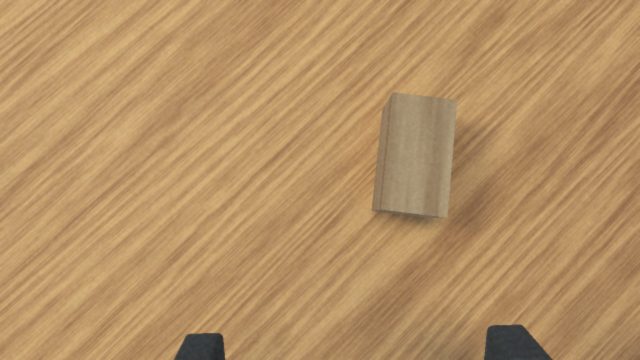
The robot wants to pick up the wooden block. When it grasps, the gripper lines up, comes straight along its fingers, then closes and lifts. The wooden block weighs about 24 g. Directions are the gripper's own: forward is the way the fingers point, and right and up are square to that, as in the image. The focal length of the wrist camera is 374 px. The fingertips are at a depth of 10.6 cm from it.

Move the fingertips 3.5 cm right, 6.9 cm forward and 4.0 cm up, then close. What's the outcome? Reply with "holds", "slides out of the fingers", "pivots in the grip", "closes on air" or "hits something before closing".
holds

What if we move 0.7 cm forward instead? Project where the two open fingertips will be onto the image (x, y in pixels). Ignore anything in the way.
(231, 342) and (473, 335)

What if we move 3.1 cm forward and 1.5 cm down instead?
(248, 334) and (443, 328)
